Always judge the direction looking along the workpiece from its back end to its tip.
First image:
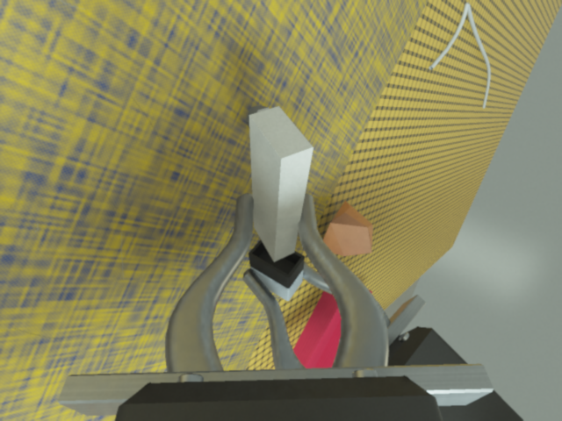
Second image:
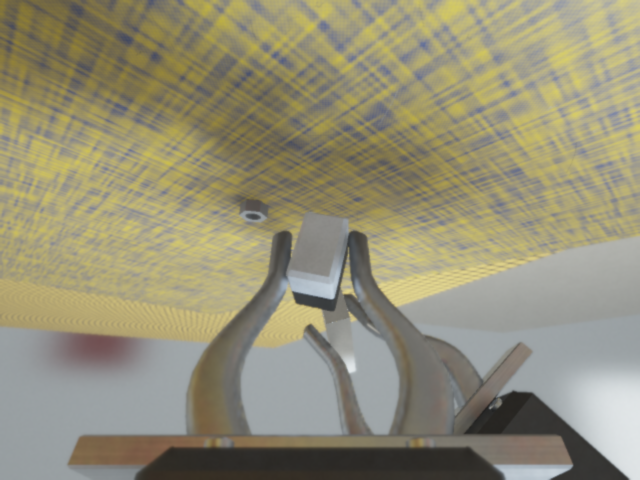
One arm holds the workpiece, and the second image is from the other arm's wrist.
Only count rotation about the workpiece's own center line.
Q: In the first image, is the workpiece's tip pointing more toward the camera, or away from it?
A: Away
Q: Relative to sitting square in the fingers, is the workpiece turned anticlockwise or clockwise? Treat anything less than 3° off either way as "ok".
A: Anticlockwise
